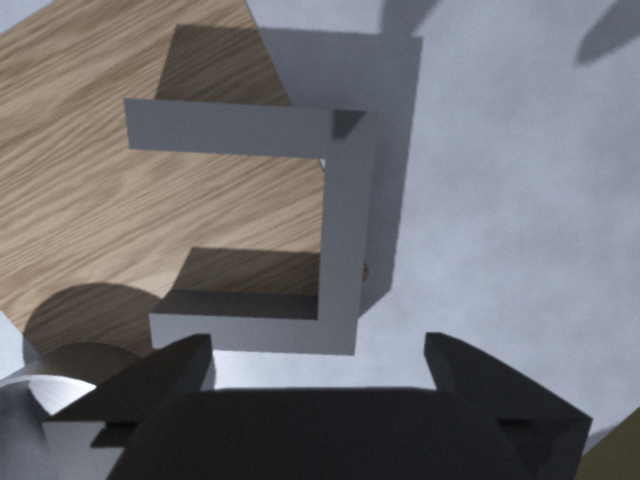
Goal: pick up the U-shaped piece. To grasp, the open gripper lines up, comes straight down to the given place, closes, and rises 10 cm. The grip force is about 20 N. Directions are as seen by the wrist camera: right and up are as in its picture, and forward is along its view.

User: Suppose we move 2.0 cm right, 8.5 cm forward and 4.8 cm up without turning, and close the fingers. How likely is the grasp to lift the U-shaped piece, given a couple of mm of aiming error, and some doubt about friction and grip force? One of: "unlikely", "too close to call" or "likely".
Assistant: likely
